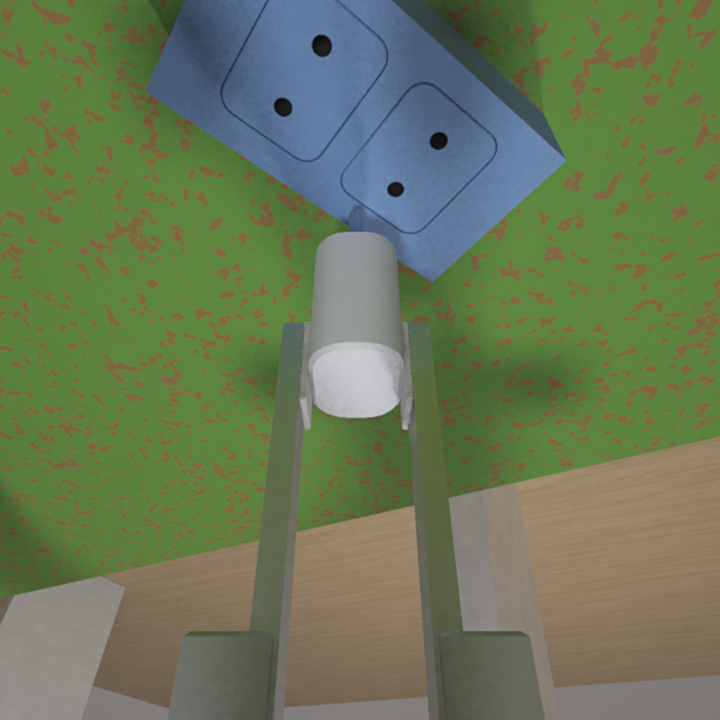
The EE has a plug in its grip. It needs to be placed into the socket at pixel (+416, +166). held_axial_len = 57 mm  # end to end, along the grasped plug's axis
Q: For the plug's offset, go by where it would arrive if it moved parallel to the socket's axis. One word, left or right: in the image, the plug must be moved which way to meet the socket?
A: right
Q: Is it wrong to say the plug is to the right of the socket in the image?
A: Yes
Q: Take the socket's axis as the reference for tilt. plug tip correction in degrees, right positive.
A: 2
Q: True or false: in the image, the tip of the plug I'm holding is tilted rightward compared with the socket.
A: False
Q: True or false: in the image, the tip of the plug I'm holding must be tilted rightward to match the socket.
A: True
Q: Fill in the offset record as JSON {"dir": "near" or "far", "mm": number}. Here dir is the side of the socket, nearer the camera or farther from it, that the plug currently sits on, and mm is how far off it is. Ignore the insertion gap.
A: {"dir": "far", "mm": 21.6}
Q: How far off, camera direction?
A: 21.6 mm too far from the camera.
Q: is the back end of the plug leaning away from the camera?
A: yes
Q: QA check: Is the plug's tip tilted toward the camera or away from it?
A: The tip is tilted 6° toward the camera.
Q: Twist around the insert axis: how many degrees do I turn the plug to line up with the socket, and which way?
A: 36°, clockwise
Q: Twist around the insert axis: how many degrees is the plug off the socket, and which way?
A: 36°, counterclockwise
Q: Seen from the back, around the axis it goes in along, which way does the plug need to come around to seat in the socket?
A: Clockwise
